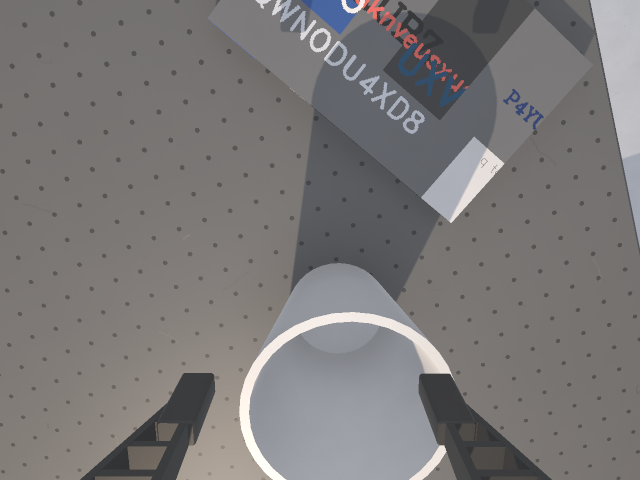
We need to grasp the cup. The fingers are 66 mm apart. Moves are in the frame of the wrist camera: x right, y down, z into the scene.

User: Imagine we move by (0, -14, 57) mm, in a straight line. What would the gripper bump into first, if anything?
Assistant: The cup

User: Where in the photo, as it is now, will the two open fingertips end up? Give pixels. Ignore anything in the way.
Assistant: (242, 313) and (391, 313)

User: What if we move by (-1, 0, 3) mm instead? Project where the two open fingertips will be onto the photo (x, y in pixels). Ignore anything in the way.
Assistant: (214, 380) and (413, 380)

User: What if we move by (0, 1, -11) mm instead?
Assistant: (206, 398) and (426, 398)
